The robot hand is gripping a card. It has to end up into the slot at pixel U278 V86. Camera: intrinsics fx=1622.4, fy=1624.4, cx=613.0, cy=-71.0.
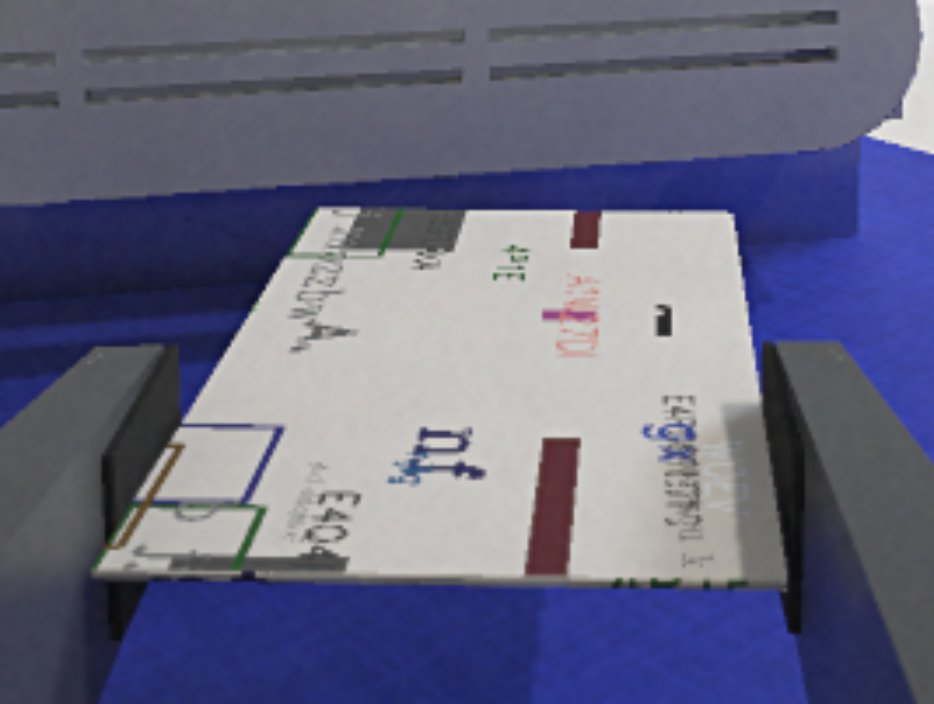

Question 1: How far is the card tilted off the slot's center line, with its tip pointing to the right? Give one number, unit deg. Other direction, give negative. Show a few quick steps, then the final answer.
Tip at (523, 213)
50 mm back along its center line: (484, 379)
If it were straight, that would be at (586, 378)
The difference has a component of 100.5 px to the left
At about 10.09 px/mm, that's 100.5 / 10.09 = 10.0 mm
Its back end leans asin(10.0 / 50) = 12° that way, so its tip points to the right
So: 12
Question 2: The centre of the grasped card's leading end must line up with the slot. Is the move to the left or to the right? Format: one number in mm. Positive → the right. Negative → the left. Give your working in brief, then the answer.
Tip at (523, 213), slot at (278, 86)
Gap along the axis ≈ 39.7 mm
Pushed straight in, it lands at (491, 127)
Its miss has a component of 203.1 px to the right
Scale that way ≈ 6.7 px/mm
Offset = 203.1 / 6.7 = 30.3 mm
So: -30.3
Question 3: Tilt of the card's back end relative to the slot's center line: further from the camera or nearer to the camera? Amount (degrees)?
nearer, 2°
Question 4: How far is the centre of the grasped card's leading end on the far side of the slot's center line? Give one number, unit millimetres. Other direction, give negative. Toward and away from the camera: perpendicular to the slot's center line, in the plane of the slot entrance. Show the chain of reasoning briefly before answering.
Tip at (523, 213), slot at (278, 86)
Gap along the axis ≈ 39.7 mm
Pushed straight in, it lands at (491, 127)
Its miss has a component of 78.0 px further from the camera
Scale that way ≈ 6.4 px/mm
Offset = 78.0 / 6.4 = 12.2 mm
So: 12.2
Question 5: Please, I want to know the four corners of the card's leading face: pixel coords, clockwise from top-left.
(326, 207), (721, 212), (721, 218), (327, 214)
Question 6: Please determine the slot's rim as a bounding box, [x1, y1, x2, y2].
[86, 68, 463, 104]
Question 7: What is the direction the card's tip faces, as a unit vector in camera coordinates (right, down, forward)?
[0.02, -0.16, 0.99]
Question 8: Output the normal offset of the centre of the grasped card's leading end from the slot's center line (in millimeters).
32.7 mm
